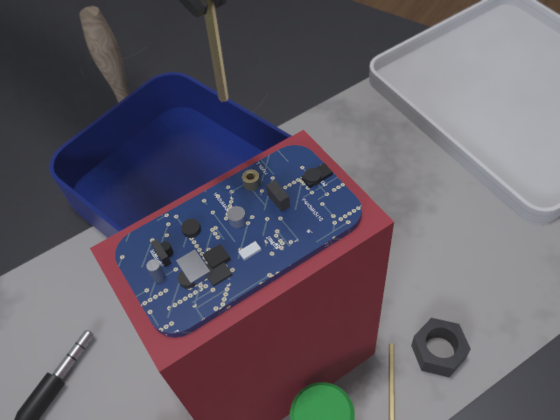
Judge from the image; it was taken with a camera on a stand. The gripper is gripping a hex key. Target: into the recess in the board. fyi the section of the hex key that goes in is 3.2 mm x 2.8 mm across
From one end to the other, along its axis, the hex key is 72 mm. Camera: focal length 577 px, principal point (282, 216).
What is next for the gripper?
Tilt the hex key's top 2° to the left, pivoting on its tip. Twist it 3° clockwise, as seen from its top. Move the hex key 4 mm to the right and 4 mm toward the viewer. Then guide it straight in.
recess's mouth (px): (250, 176)
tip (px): (223, 99)
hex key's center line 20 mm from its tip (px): (215, 48)
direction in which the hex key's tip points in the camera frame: [0.04, 0.59, 0.80]
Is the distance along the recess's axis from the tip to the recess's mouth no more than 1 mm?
no
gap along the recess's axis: 37 mm
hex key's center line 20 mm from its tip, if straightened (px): (213, 50)
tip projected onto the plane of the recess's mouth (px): (239, 170)
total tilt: 3°
